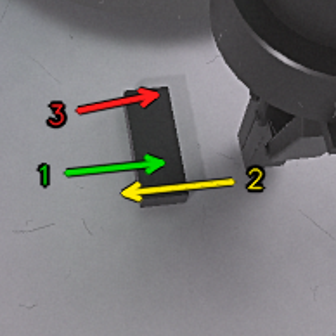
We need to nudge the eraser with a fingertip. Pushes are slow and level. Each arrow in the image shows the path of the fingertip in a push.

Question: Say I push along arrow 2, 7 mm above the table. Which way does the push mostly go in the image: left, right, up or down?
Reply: left

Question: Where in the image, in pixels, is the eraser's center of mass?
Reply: (154, 145)

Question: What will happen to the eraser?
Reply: It slides, and turns clockwise by about 55° (seen from above).
